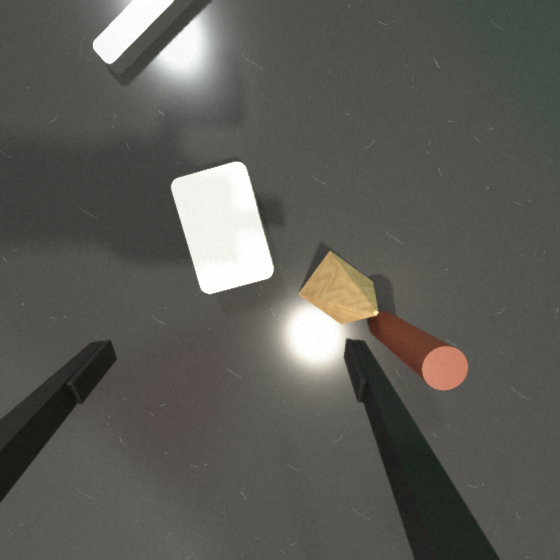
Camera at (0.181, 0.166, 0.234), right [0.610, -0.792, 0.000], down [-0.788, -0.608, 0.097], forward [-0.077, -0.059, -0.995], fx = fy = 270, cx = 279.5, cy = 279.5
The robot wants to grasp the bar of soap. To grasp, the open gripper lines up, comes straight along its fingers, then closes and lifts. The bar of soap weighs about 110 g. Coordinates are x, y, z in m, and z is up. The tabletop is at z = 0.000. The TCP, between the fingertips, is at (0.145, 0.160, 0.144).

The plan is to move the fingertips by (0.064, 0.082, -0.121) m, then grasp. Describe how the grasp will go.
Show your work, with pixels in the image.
Open fingertips: (170, 161) and (274, 161)
Their height above the table: 0.023 m
Way in: clear.
The fingers overlap it by 0.005 m from their tips.
They only catch its edge, so the first finger pushes it aside.
Answer: A finger catches its edge, and pushes it aside.

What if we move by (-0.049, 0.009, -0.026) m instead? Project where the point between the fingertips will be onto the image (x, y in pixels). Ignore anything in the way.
(158, 400)

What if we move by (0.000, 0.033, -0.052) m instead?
(197, 276)
